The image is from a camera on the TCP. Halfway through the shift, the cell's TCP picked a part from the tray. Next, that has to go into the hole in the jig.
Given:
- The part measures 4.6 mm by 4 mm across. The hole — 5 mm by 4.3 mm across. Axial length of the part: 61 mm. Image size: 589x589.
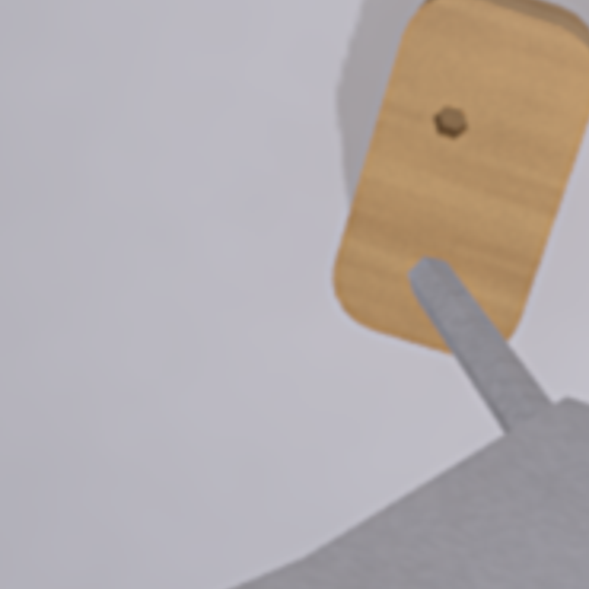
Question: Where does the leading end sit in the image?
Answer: (428, 276)

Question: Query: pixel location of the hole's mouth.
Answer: (450, 122)

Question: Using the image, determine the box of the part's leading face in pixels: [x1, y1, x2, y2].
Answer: [407, 256, 449, 296]

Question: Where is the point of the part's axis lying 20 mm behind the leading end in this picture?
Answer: (483, 353)

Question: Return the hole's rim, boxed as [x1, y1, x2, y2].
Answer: [434, 106, 466, 138]

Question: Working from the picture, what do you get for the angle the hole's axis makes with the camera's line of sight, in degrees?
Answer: 14.5

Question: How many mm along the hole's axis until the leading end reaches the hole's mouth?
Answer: Can't tell exactly when looking along the axis: probably 62 to 85 mm. A side view would help.

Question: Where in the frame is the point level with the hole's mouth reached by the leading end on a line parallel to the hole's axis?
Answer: (483, 119)

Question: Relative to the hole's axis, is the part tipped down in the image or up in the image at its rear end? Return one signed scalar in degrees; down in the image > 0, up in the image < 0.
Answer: 2.1

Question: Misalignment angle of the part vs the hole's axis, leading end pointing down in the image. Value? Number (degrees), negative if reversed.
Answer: -2.1

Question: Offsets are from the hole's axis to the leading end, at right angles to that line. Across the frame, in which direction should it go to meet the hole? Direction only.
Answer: left

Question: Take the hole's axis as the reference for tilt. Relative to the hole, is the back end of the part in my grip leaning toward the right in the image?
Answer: Yes

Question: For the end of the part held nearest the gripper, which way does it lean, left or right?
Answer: right

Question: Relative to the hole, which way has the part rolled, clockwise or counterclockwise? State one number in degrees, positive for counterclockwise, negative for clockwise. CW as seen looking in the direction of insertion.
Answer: -0.1

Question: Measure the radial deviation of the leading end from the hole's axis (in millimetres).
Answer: 5
